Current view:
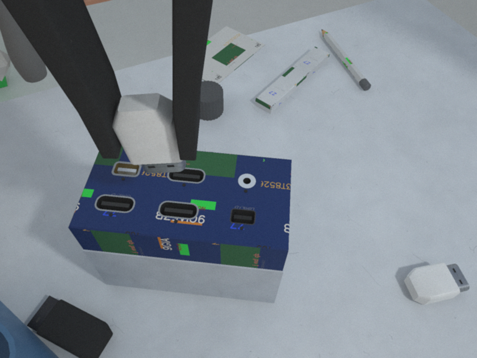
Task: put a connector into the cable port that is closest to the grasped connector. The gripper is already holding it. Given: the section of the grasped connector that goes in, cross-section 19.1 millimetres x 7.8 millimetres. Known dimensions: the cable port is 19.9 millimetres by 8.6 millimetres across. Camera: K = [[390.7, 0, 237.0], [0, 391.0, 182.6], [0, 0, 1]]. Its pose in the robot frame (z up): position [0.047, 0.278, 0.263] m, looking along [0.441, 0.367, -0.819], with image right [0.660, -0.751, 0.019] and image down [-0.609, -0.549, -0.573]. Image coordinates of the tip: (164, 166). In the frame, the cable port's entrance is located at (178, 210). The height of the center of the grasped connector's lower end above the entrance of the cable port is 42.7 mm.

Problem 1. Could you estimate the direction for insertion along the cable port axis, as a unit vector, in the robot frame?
[0.00, 0.00, -1.00]
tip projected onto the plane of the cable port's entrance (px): (175, 214)
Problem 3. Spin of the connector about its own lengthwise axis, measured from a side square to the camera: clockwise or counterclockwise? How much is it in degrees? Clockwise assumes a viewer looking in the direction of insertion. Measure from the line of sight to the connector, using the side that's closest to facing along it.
24° clockwise
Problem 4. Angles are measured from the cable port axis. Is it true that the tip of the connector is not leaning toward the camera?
No
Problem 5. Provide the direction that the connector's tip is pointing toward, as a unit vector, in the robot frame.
[0.07, -0.09, -0.99]
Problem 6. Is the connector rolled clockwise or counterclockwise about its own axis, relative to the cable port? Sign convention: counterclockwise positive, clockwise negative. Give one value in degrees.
+5
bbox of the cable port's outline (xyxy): [159, 202, 197, 218]
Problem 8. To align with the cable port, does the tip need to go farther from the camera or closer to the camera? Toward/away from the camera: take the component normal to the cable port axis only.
farther
